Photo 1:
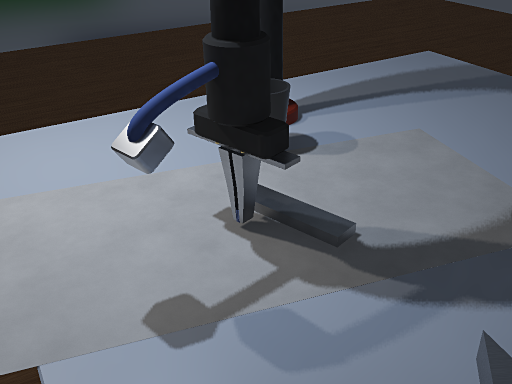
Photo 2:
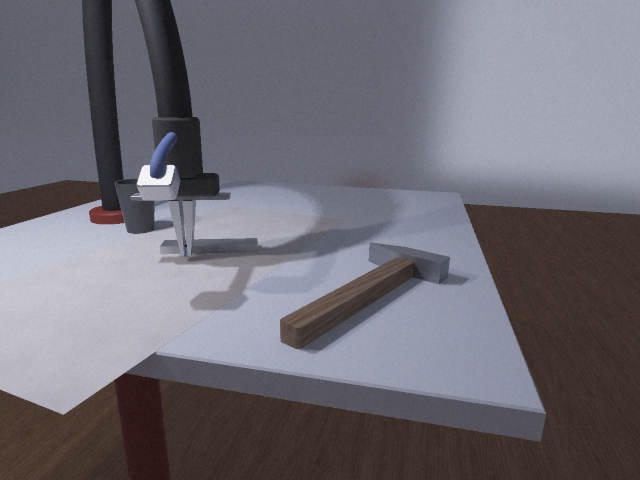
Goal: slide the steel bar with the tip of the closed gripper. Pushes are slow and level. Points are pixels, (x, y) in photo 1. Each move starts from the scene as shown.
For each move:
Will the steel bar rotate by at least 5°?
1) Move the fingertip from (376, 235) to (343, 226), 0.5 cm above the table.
No
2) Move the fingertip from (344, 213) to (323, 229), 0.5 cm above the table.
Yes
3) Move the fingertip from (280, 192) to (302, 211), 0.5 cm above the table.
No
